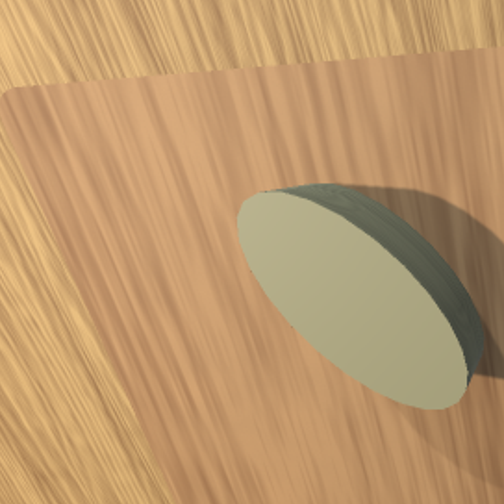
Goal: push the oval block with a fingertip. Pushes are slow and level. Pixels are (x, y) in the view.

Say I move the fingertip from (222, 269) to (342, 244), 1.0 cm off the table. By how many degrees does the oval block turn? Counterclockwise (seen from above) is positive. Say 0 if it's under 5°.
-36
